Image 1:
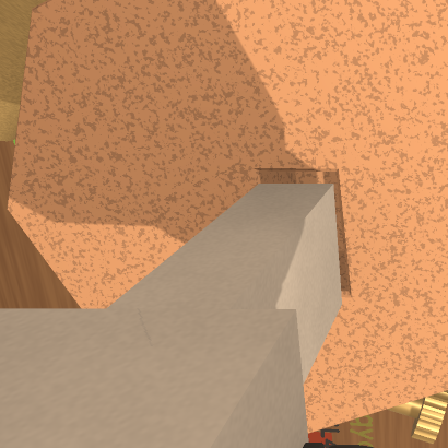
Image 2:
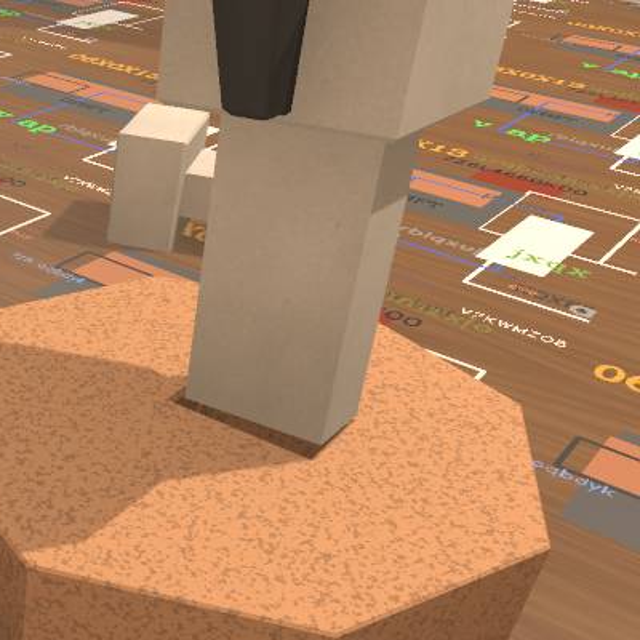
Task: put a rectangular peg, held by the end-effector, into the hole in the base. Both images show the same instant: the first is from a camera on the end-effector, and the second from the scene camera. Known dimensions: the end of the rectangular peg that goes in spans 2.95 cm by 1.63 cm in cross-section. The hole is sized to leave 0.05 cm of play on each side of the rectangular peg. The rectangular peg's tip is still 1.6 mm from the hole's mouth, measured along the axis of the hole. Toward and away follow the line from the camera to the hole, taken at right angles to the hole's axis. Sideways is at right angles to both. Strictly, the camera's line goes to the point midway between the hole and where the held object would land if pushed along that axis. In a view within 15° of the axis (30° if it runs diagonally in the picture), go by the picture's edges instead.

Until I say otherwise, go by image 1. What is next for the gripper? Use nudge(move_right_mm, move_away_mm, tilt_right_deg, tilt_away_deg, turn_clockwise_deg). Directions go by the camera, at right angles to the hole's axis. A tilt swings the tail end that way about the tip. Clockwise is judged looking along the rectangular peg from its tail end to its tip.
nudge(-1.1, -1.4, 0, 5, -1)
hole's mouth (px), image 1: (303, 235)
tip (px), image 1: (301, 245)
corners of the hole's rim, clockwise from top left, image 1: (256, 172), (334, 173), (347, 293), (274, 292)
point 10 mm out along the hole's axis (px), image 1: (285, 258)
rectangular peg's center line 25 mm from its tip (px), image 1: (255, 306)
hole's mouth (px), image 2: (260, 409)
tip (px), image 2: (269, 406)
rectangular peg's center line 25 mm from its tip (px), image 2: (290, 287)
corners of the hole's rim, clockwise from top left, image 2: (173, 399), (215, 368), (349, 420), (311, 456)
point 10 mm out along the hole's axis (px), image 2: (269, 366)
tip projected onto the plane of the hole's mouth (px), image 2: (268, 413)
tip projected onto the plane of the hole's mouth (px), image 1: (304, 242)
